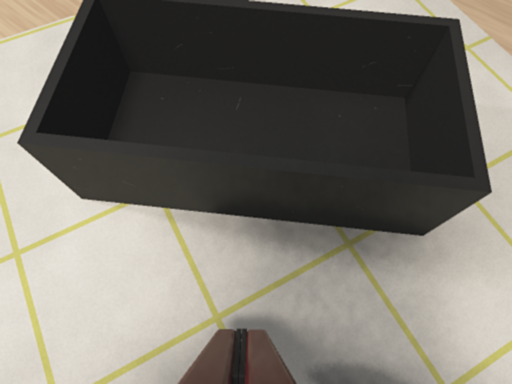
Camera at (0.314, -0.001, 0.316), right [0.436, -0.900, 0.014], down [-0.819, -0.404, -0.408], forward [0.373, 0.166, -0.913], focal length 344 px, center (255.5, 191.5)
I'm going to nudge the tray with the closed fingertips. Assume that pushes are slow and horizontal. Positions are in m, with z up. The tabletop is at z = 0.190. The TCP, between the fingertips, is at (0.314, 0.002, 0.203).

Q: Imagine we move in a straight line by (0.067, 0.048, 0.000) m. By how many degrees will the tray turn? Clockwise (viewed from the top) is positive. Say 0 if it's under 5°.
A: 24

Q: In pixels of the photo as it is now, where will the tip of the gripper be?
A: (209, 115)

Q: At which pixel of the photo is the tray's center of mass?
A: (259, 121)

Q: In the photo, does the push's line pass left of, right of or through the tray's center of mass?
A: Left of it
